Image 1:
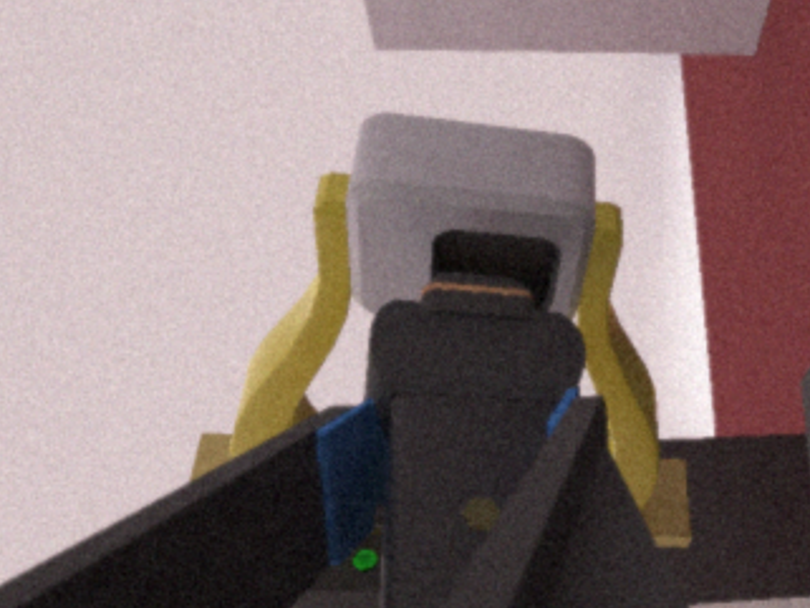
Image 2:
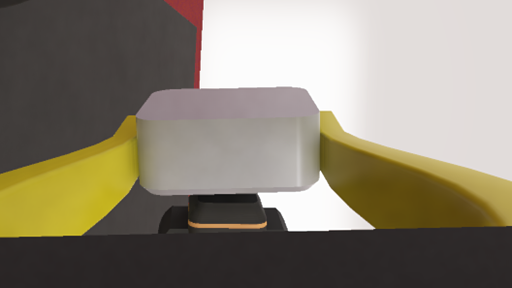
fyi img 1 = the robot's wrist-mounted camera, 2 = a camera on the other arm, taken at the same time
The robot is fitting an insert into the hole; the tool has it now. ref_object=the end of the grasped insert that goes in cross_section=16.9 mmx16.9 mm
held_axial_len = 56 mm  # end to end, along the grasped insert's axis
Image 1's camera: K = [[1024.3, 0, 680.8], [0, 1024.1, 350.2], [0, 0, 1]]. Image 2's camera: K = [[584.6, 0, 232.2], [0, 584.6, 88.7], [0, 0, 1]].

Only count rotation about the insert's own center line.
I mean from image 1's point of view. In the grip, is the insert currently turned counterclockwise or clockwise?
Clockwise
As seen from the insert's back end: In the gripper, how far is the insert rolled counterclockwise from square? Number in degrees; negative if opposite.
-19
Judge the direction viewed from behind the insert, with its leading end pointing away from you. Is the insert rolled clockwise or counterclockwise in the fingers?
Clockwise
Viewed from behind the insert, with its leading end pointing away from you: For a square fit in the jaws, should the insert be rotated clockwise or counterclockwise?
Counterclockwise
